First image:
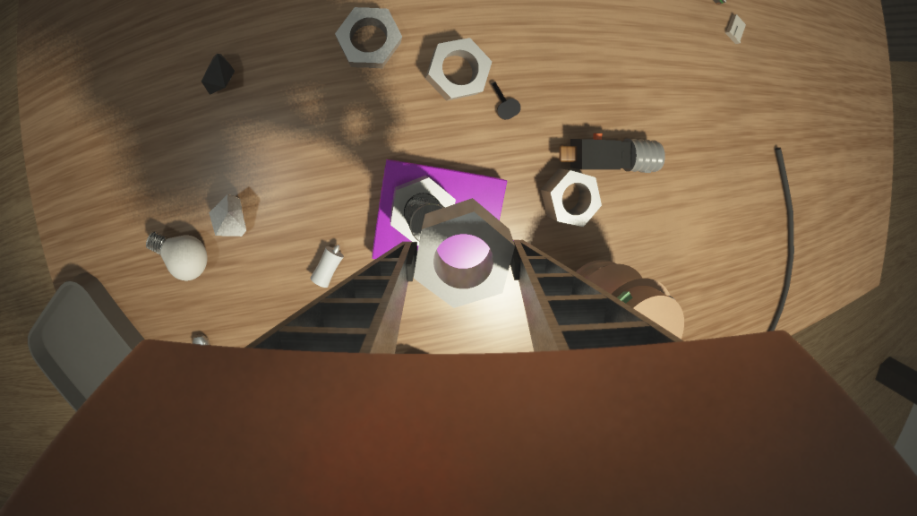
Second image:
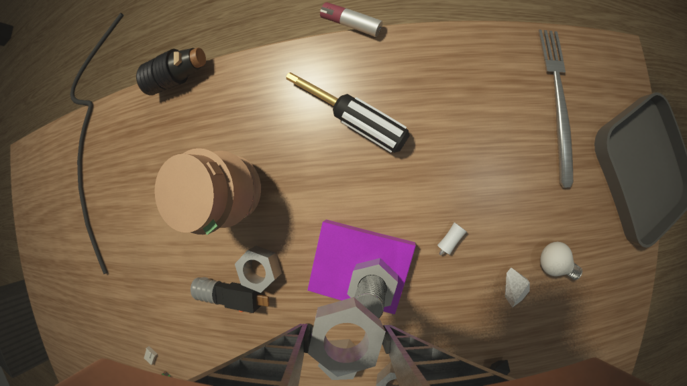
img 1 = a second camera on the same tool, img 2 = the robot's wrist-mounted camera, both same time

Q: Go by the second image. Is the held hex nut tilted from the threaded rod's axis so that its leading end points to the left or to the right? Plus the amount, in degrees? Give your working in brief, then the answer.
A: Leading end at (345, 330)
10 mm back along its center line: (345, 337)
If it were straight, that would be at (341, 339)
The difference has a component of 3.3 px to the right
At about 2.11 px/mm, that's 3.3 / 2.11 = 1.6 mm
Its back end leans asin(1.6 / 10) = 9° that way, so its leading end points to the left
=> 9° left

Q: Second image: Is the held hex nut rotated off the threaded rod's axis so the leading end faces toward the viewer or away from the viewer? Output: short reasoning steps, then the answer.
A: If it were straight, the held hex nut would be seen about 30° from end-on
It's seen about 21° from end-on
Its back end leans 30 - 21 = 9° toward the viewer, so its leading end points away from the viewer
=> Away
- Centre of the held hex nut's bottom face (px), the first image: (463, 243)
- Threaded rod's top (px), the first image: (431, 224)
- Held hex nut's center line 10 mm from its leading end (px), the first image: (463, 254)
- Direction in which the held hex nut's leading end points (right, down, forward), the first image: [0.00, -0.40, 0.92]
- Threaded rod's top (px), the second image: (367, 308)
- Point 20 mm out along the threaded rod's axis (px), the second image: (363, 323)
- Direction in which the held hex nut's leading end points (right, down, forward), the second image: [-0.04, 0.07, 1.00]
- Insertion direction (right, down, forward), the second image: [0.16, -0.06, 0.99]
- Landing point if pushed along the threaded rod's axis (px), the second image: (353, 305)
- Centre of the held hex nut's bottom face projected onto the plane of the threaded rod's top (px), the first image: (449, 227)
